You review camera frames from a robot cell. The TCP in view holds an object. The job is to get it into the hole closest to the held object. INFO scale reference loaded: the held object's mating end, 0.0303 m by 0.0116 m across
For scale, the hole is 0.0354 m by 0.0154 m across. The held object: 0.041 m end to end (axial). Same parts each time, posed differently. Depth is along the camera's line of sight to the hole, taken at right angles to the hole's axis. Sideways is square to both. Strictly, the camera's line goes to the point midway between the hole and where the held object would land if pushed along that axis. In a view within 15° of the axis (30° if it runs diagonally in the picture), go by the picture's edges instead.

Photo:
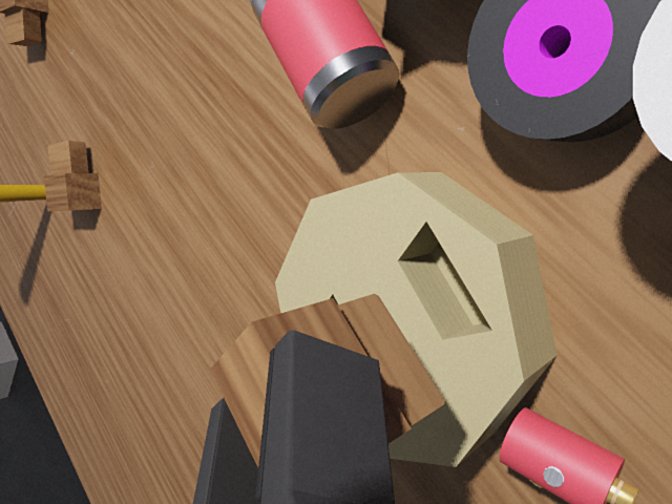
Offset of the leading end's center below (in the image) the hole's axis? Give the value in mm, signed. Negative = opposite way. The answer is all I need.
12.7

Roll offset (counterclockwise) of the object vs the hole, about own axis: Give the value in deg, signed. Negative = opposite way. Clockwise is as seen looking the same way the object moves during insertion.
5

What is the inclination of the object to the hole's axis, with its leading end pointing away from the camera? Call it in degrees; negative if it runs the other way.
-3

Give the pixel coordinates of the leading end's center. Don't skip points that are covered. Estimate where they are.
(396, 356)

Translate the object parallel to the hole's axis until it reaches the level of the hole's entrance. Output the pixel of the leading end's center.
(451, 330)

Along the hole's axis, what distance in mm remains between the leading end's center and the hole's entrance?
27.6 mm

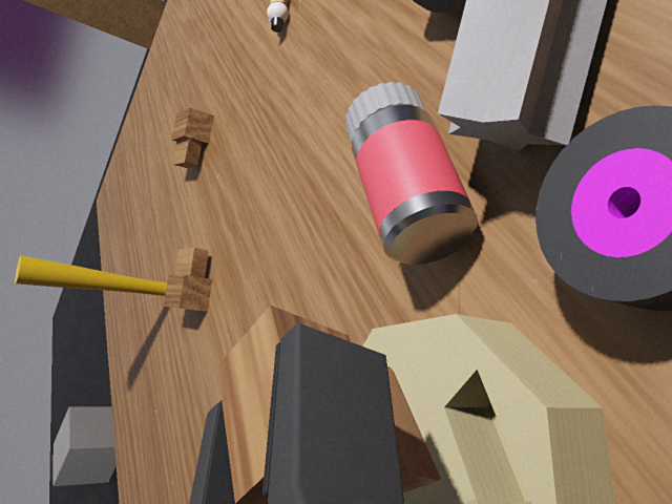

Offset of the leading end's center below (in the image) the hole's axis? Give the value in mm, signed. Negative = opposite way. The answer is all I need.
-3.3

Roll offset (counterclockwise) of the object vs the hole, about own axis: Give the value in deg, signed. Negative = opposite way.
13

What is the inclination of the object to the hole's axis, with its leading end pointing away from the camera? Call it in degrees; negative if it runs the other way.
6

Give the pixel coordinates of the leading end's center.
(399, 433)

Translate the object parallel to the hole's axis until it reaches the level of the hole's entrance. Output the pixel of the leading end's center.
(473, 431)

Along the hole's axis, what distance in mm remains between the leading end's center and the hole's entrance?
26.7 mm

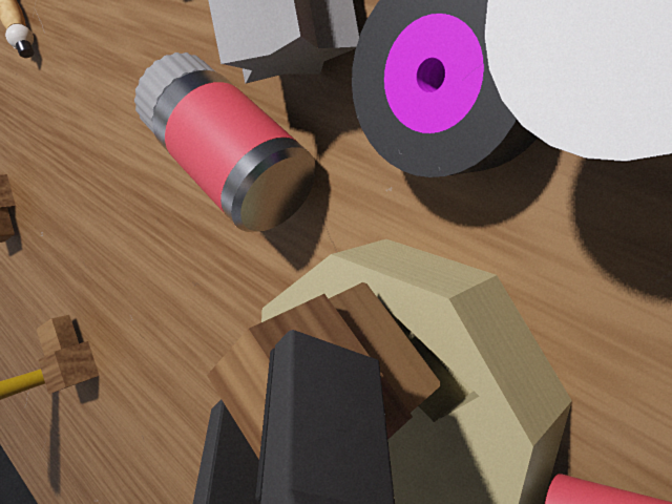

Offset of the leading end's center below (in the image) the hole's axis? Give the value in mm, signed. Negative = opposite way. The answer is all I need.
-7.0

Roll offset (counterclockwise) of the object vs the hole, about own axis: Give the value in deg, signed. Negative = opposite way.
-15

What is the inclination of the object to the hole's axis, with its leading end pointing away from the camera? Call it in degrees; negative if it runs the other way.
0

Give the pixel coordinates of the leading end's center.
(388, 342)

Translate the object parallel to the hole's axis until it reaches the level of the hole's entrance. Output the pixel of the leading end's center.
(397, 337)

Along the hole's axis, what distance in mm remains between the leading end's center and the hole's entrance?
3.8 mm

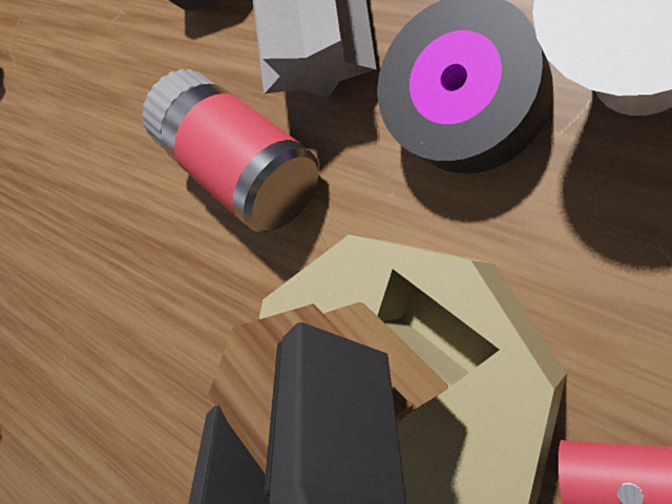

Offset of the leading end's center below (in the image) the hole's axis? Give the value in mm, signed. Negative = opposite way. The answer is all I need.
4.5

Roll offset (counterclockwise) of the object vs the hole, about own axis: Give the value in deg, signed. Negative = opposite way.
-2

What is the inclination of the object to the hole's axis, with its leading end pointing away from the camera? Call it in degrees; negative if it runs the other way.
-16

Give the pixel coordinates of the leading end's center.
(394, 357)

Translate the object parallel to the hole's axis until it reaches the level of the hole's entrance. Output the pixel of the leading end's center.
(414, 351)

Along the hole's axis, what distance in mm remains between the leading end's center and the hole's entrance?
13.6 mm

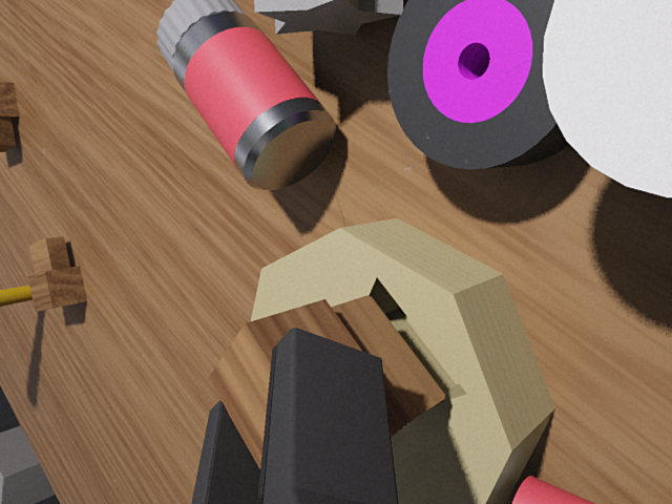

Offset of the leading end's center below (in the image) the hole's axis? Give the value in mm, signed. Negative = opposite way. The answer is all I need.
0.5

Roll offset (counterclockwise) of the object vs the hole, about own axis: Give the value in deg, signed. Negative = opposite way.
0

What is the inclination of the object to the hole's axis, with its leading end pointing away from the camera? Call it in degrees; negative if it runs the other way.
0

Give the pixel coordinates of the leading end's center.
(394, 356)

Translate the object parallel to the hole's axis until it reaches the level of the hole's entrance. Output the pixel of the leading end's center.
(402, 352)

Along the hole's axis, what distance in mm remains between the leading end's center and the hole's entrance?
3.4 mm

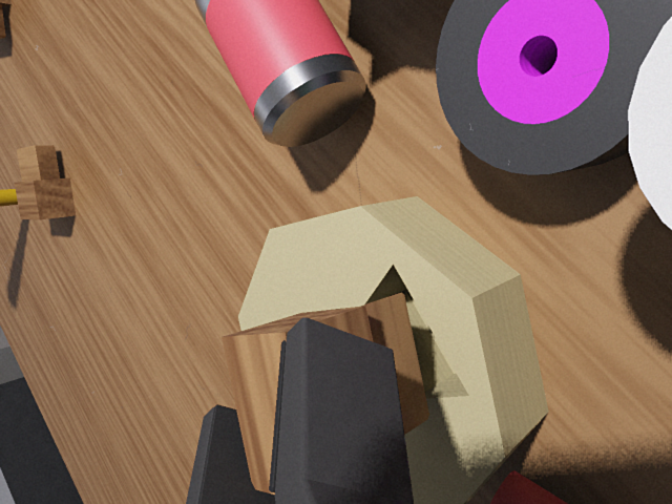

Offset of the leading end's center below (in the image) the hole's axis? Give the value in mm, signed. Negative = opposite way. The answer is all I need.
2.0

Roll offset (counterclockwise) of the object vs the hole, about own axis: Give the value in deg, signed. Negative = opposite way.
-21

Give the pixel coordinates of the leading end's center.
(398, 354)

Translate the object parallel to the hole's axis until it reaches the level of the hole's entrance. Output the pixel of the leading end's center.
(406, 350)

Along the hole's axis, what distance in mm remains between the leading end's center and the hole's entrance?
3.3 mm

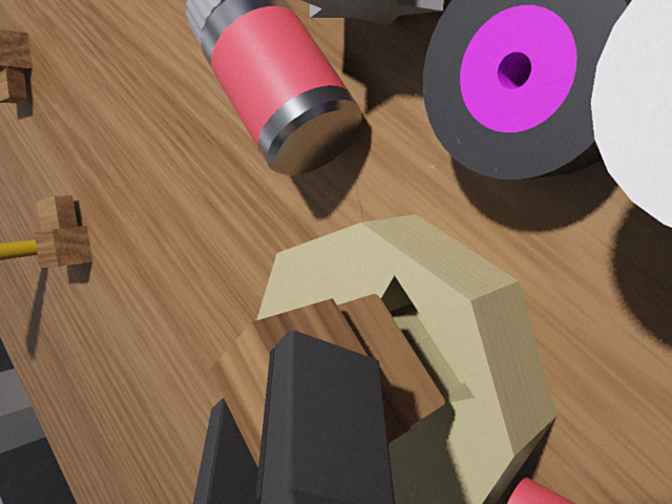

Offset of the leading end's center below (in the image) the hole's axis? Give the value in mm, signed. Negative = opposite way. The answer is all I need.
0.0

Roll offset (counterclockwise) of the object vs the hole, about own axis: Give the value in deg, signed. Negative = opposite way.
0

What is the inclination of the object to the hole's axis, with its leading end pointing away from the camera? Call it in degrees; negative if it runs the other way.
0

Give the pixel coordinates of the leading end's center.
(396, 356)

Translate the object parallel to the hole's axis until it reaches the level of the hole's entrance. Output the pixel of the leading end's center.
(413, 348)

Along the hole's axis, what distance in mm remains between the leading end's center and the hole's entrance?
7.2 mm

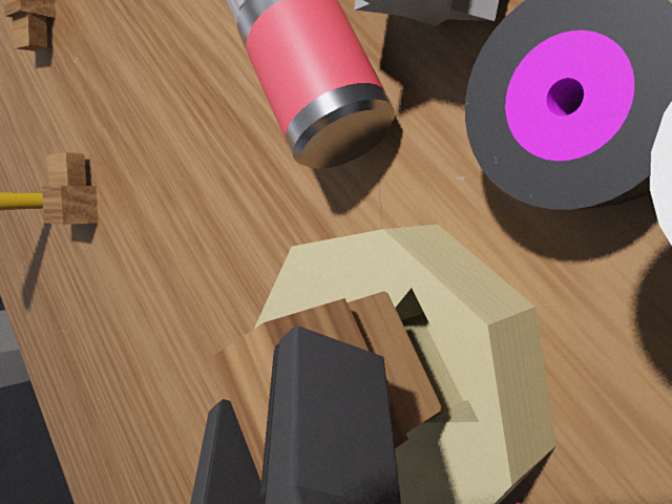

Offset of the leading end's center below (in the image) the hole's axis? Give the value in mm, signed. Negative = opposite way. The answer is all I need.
-3.9

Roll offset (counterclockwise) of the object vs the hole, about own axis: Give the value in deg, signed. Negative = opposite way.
-3

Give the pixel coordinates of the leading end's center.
(397, 355)

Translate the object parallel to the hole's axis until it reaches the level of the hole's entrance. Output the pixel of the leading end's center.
(414, 349)

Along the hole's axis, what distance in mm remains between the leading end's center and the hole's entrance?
6.9 mm
